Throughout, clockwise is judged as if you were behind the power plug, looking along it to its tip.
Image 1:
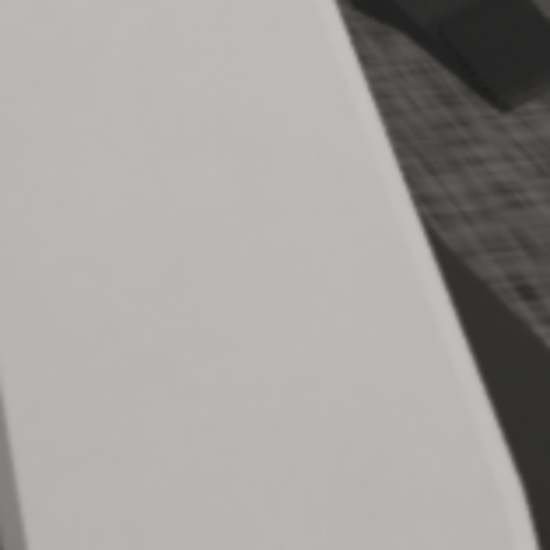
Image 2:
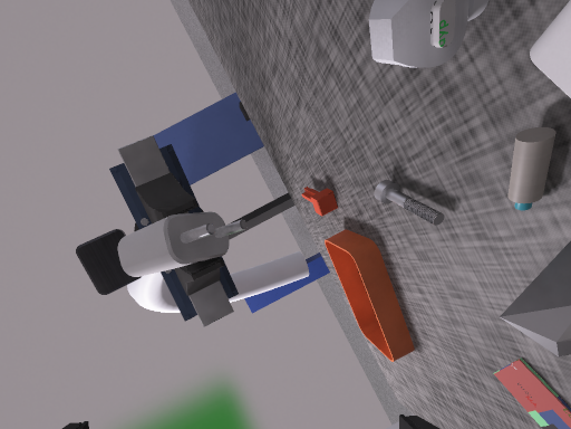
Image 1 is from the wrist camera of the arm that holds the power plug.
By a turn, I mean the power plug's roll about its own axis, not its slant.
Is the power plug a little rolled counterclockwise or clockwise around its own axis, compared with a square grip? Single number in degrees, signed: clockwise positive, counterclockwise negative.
-15
